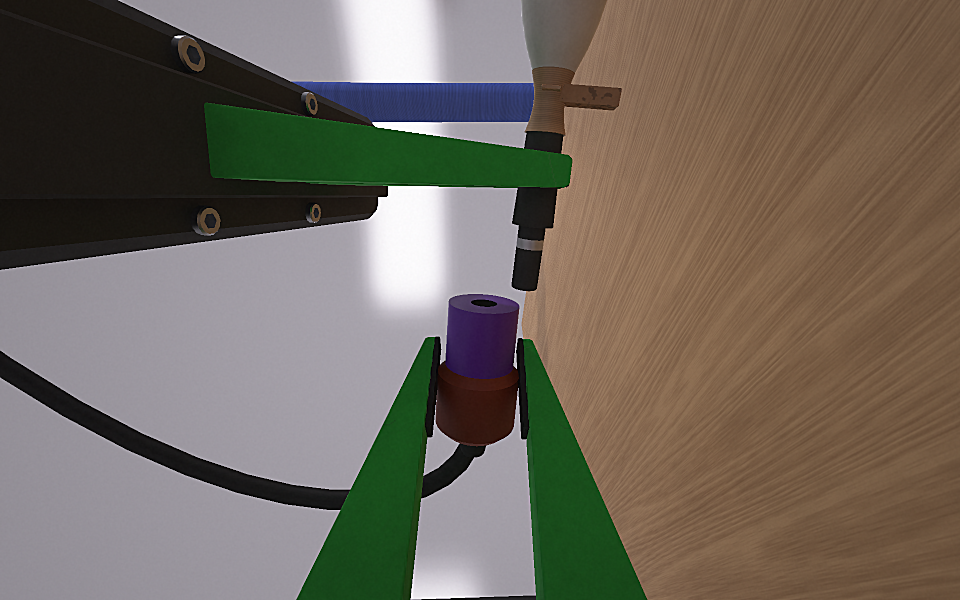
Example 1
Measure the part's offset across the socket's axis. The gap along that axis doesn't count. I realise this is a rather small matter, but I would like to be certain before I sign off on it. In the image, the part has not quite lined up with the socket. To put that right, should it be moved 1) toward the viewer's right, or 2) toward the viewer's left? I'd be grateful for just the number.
2

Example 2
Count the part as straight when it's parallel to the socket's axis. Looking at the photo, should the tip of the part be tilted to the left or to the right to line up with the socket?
To the right.

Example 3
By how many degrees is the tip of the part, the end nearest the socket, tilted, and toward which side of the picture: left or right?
2° to the left

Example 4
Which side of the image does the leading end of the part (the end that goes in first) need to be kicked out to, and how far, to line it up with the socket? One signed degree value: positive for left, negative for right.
-2°

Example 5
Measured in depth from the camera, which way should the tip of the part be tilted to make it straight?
Toward the camera

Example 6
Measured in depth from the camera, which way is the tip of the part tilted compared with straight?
Away from the camera

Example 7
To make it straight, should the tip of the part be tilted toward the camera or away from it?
The tip should be tilted 2° toward the camera.
